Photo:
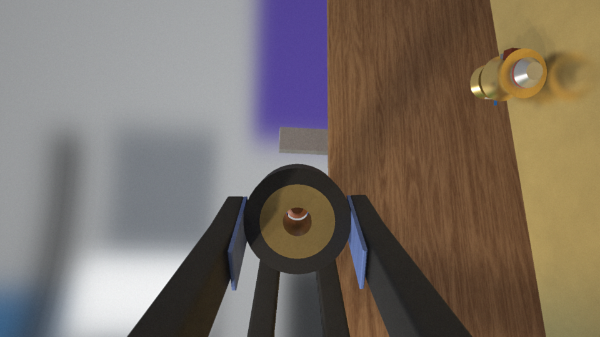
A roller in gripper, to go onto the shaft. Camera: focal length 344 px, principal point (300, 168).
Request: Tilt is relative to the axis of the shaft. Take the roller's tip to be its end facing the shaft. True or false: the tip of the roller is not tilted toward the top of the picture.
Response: False

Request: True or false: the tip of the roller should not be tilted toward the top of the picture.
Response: True

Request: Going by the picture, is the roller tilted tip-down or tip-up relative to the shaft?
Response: tip-up
